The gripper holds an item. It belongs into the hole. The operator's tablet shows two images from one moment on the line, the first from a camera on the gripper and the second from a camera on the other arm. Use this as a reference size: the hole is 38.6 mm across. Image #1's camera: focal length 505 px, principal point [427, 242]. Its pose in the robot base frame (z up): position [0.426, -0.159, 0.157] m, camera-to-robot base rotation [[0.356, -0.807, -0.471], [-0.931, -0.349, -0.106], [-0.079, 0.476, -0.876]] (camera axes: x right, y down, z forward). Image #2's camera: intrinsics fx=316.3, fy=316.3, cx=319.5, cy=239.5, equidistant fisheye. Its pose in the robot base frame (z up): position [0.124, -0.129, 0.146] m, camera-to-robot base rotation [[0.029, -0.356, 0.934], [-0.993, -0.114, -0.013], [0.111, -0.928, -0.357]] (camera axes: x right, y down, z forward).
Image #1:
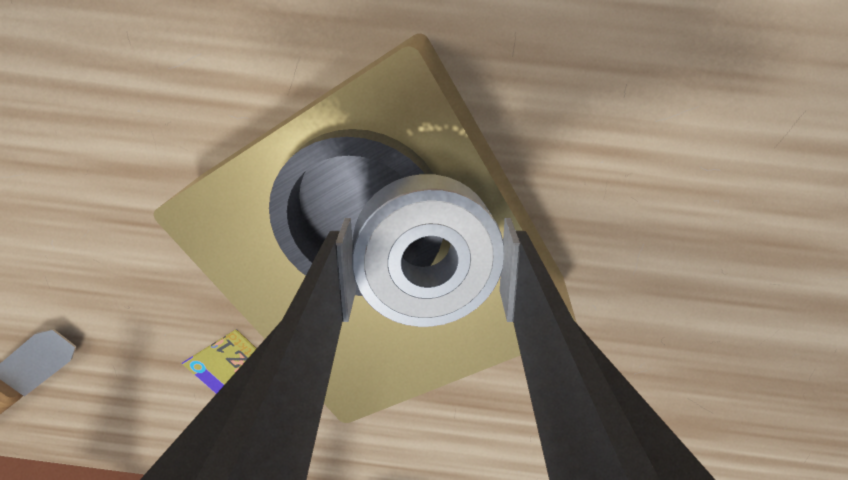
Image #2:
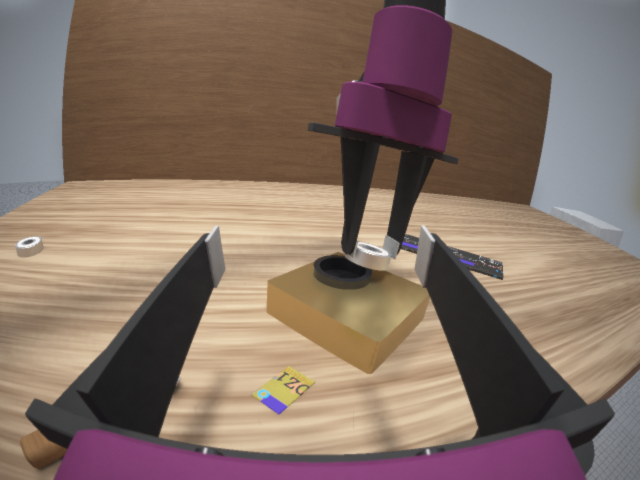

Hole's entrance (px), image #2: [343, 267]
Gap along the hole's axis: 5 mm
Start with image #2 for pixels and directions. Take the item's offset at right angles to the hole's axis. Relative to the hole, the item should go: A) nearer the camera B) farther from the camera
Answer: A
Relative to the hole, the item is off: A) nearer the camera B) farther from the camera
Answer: B
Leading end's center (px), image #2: [366, 261]
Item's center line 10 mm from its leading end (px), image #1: [428, 259]
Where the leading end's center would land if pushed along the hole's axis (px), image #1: [426, 233]
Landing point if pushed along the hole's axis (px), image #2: [365, 267]
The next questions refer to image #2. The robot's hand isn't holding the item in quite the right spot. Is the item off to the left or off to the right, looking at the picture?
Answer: It's off to the right.
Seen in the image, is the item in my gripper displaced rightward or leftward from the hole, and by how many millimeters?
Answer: Rightward, 18 mm
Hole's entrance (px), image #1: [355, 223]
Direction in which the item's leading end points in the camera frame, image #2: [-0.27, 0.94, 0.22]
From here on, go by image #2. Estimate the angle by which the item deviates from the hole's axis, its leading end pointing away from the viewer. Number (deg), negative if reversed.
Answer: -9
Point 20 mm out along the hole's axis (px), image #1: [338, 260]
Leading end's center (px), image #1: [424, 242]
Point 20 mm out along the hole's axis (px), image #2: [346, 244]
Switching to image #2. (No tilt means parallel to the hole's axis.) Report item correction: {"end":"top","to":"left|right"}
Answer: {"end":"top","to":"left"}
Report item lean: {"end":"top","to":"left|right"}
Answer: {"end":"top","to":"right"}
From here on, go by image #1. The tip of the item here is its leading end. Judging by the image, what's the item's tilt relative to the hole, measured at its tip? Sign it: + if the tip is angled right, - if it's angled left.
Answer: -9°
